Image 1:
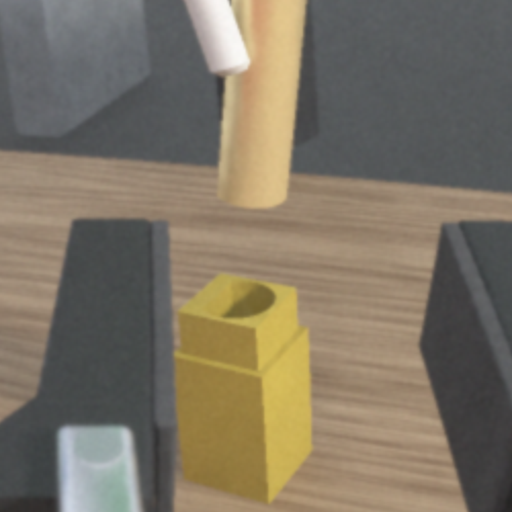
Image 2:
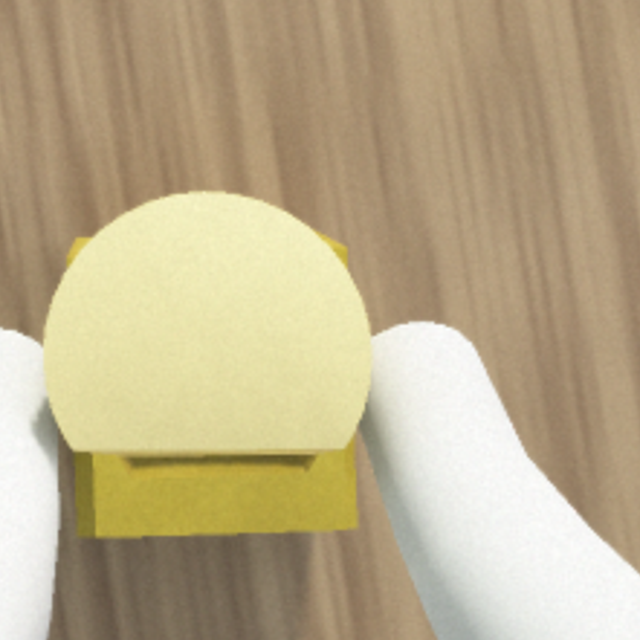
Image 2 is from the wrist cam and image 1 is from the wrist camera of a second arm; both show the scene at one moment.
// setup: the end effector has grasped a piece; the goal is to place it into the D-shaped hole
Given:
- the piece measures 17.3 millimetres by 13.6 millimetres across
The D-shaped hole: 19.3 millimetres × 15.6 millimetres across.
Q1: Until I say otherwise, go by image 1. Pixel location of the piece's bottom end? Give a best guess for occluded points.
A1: [250, 192]
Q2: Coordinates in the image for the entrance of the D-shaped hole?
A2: [237, 299]
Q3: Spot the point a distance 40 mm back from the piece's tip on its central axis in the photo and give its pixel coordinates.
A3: [264, 30]
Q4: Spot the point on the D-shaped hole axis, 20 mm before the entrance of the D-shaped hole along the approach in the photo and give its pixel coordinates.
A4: [232, 226]
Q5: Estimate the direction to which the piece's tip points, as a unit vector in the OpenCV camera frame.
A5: [-0.04, 0.87, 0.50]
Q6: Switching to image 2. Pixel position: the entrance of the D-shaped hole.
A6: [216, 408]
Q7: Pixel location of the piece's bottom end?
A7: [214, 388]
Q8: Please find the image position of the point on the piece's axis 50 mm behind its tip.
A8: [207, 356]
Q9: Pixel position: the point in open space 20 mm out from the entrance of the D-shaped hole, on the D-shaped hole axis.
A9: [226, 438]
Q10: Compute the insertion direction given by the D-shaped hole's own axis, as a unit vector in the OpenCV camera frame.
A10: [0.03, 0.01, 1.00]
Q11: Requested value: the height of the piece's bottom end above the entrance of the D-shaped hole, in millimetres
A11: 29.4 mm
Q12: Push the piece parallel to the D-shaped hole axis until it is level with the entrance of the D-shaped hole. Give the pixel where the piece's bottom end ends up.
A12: [202, 351]
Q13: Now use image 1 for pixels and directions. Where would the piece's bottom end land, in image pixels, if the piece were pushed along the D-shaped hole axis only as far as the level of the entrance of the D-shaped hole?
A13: [257, 301]
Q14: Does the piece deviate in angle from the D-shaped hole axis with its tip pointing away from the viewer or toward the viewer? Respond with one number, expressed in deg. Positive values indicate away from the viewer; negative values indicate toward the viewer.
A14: 2
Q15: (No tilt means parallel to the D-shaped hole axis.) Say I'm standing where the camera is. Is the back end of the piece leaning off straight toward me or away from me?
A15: Toward
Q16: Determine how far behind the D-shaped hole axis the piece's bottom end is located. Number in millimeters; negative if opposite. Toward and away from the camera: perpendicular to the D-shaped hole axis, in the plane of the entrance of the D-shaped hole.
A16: -1.6
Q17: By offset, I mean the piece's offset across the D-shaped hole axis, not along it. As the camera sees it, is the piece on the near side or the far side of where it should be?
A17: the near side
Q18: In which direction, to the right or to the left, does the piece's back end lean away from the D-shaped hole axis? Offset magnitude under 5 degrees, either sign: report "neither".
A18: right
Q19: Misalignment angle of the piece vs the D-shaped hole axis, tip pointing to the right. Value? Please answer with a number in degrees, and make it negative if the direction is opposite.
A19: -8
